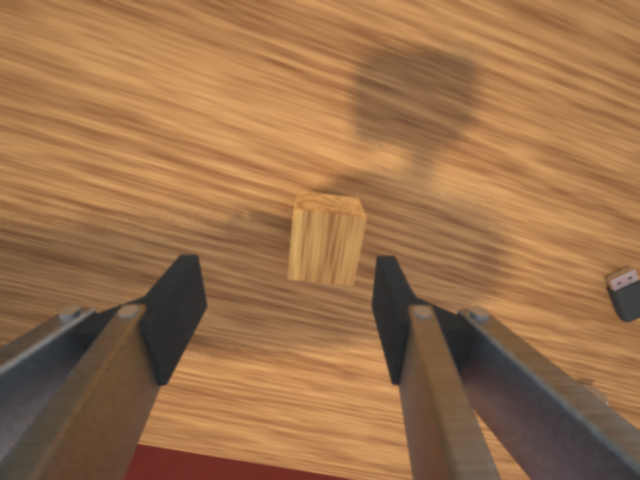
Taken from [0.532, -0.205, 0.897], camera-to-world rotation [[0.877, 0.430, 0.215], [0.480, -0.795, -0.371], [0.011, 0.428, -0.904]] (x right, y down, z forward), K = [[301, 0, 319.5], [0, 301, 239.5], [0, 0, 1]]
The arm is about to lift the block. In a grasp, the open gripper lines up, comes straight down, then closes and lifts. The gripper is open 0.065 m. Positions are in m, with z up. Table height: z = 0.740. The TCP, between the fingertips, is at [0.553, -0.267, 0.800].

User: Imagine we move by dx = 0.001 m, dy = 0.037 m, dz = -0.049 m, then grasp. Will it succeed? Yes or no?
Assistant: No

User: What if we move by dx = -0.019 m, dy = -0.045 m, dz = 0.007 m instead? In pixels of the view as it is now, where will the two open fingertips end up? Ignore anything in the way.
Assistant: [114, 355] and [275, 355]

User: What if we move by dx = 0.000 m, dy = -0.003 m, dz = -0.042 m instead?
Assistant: [229, 240] and [356, 241]
